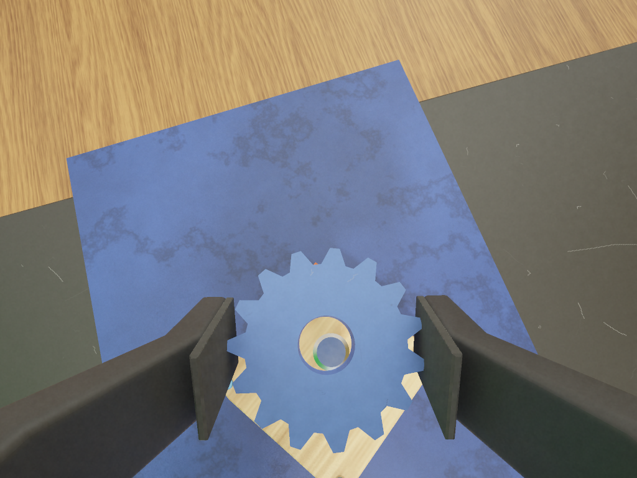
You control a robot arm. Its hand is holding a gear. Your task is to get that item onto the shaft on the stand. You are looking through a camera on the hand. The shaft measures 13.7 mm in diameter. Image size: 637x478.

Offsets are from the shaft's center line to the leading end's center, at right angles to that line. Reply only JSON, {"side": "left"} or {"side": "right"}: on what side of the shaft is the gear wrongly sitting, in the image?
{"side": "left"}
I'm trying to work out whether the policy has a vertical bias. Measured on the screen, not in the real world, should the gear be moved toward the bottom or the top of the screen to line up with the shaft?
Bottom
